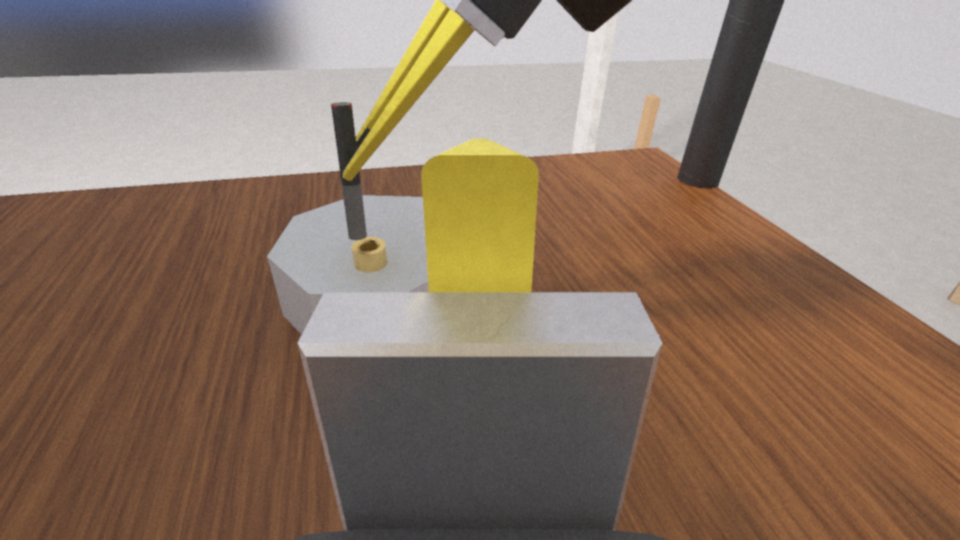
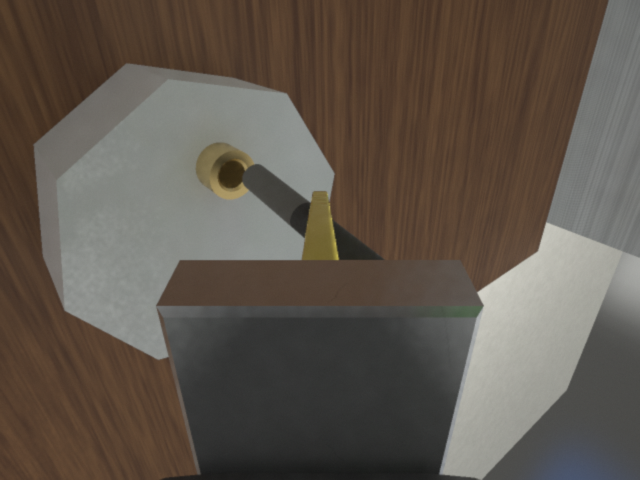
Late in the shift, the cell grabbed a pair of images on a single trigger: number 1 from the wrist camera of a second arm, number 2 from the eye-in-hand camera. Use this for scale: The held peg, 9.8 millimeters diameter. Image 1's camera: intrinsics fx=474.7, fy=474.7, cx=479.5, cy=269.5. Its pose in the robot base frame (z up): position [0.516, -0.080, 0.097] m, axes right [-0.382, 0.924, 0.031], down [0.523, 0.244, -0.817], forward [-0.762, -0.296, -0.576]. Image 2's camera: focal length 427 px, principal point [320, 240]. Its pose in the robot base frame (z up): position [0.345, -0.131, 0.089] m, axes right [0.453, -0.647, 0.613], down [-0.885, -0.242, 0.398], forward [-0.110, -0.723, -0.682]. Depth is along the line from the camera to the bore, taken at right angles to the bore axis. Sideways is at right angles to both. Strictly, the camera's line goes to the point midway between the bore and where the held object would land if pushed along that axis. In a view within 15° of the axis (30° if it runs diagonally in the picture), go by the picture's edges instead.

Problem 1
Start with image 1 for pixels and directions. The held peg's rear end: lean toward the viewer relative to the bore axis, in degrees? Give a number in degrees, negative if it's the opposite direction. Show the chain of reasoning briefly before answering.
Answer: Leading end at [357, 236]
50 mm back along its center line: [346, 142]
If it were straight, that would be at [345, 146]
The difference has a component of 4.8 px away from the viewer
At about 0.74 px/mm, that's 4.8 / 0.74 = 6.5 mm
Its rear end leans asin(6.5 / 50) = 7° that way, so its leading end points toward the viewer
Answer: -7
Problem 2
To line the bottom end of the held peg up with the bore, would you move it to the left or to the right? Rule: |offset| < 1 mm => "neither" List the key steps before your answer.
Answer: Leading end at [357, 236], bore at [368, 245]
Gap along the axis ≈ 6.3 mm
Pushed straight in, it lands at [359, 246]
Its miss has a component of 9.4 px to the left
Scale that way ≈ 1.88 px/mm
Offset = 9.4 / 1.88 = 5.0 mm
Answer: Right
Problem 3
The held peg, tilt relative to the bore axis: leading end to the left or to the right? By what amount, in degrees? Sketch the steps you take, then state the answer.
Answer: Leading end at [357, 236]
50 mm back along its center line: [346, 142]
If it were straight, that would be at [345, 146]
The difference has a component of 1.1 px to the right
At about 2.14 px/mm, that's 1.1 / 2.14 = 0.5 mm
Its rear end leans asin(0.5 / 50) = 1° that way, so its leading end points to the left
Answer: Left, 1°
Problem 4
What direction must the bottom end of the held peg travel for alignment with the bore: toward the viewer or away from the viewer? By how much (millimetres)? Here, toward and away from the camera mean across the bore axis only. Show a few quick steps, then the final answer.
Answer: Image 1: leading end at [357, 236], bore at [368, 245]
Image 2: leading end at [254, 176], bore at [233, 175]
Let g be the gap along the axis, d the offset away from image 1's camera, and s the offset to the right in image 1
s ≈ -5.0 mm
In image 1 it looks 5.3 mm out along the axis: 0.85 g + 0.53 d + 0.01 s = 5.3
In image 2 it looks -3.5 mm across the axis (down is positive): 0.71 d + 0.7 s = -3.5
Solving: g = 6.3 mm, d = 0.0 mm
Answer: 0.0 mm
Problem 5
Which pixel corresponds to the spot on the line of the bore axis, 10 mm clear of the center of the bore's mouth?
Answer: [366, 229]
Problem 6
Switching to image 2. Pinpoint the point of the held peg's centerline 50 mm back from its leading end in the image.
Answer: [344, 250]
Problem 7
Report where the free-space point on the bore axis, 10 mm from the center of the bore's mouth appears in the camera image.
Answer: [247, 184]
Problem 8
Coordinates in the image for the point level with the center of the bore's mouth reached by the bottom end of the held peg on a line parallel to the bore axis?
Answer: [245, 171]
